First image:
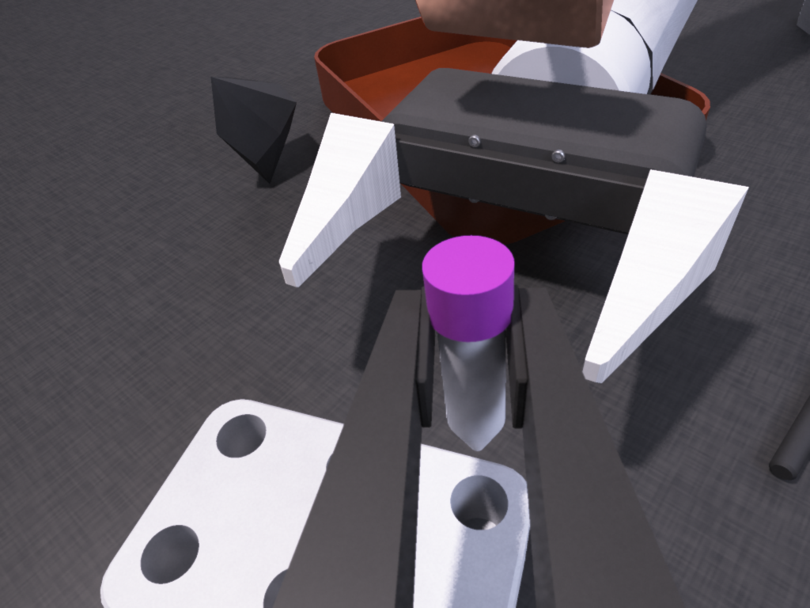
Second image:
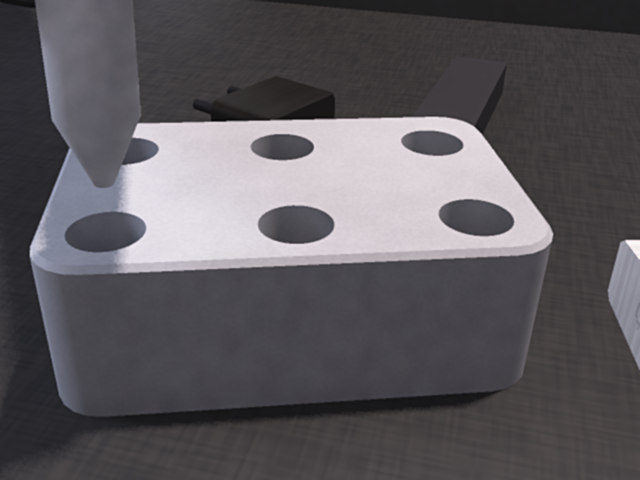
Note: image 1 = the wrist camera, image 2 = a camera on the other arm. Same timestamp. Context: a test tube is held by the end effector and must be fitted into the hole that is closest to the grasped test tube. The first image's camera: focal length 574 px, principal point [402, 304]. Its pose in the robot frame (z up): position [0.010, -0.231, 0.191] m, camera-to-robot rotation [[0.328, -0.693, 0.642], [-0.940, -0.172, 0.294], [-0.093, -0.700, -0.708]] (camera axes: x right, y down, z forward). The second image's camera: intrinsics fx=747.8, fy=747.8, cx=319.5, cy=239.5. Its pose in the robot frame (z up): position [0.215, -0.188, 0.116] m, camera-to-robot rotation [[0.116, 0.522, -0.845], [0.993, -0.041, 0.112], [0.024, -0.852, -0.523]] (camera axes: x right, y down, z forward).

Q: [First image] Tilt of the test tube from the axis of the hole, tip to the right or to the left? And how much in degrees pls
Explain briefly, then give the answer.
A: Tip at [477, 445]
50 mm back along its center line: [470, 313]
If it were straight, that would be at [477, 318]
The difference has a component of 6.8 px to the left
At about 4.8 px/mm, that's 6.8 / 4.8 = 1.4 mm
Its tail end leans asin(1.4 / 50) = 2° that way, so its tip points to the right
=> 2 deg right
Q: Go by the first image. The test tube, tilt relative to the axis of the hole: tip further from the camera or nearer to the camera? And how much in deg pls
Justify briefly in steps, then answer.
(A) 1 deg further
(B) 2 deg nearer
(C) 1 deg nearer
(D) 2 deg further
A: Tip at [477, 445]
50 mm back along its center line: [470, 313]
If it were straight, that would be at [477, 318]
The difference has a component of 5.5 px further from the camera
At about 3.47 px/mm, that's 5.5 / 3.47 = 1.6 mm
Its tail end leans asin(1.6 / 50) = 2° that way, so its tip points nearer to the camera
=> B
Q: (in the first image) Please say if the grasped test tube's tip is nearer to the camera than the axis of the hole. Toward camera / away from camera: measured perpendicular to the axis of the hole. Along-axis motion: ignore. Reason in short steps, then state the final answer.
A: The first image: tip at [477, 445], hole at [479, 501]
The second image: tip at [104, 183], hole at [106, 231]
Let g be the gap along the axis, d the offset away from the first image's camera, and s the offset to the right in the first image
s ≈ -0.4 mm
In the first image it looks 14.5 mm out along the axis: 0.43 g + 0.9 d = 14.5
In the second image it looks 8.7 mm out along the axis: 0.87 g - 0.5 d - 0.03 s = 8.7
Solving: g = 15.1 mm, d = 8.9 mm
=> no
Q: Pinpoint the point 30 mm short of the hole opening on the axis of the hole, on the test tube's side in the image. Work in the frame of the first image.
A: [479, 444]
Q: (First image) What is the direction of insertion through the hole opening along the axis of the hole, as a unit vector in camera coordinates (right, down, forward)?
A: [0.09, 0.70, 0.71]
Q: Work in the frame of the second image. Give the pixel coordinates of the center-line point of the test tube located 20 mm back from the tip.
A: [92, 78]
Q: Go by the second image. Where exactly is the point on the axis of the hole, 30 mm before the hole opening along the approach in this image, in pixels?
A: [85, 88]
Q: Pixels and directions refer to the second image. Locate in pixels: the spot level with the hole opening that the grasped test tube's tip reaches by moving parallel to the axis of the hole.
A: [114, 252]
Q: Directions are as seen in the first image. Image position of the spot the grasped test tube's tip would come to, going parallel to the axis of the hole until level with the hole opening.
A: [477, 472]
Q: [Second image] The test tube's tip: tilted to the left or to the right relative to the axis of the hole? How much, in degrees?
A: 2 deg left
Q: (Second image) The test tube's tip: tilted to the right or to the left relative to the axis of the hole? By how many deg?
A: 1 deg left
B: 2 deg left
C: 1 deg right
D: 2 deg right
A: B
